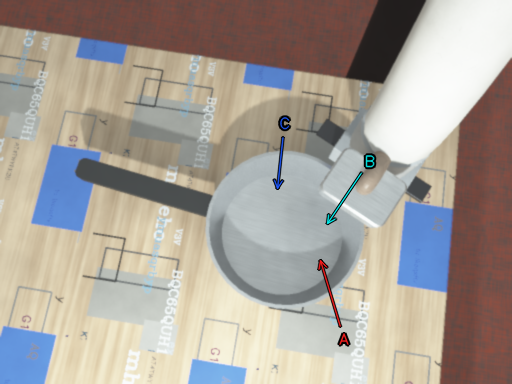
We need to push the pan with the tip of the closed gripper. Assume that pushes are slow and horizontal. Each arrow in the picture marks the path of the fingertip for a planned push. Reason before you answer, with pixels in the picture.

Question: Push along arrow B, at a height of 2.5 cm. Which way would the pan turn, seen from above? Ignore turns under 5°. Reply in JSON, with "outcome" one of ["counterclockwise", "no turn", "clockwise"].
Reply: Center of mass: [274, 228]
Path: [361, 172] to [327, 223]
Looking along the push, its line passes 4.3 cm left of the center of mass.
Pushing on the left turns it clockwise.
Answer: {"outcome": "clockwise"}
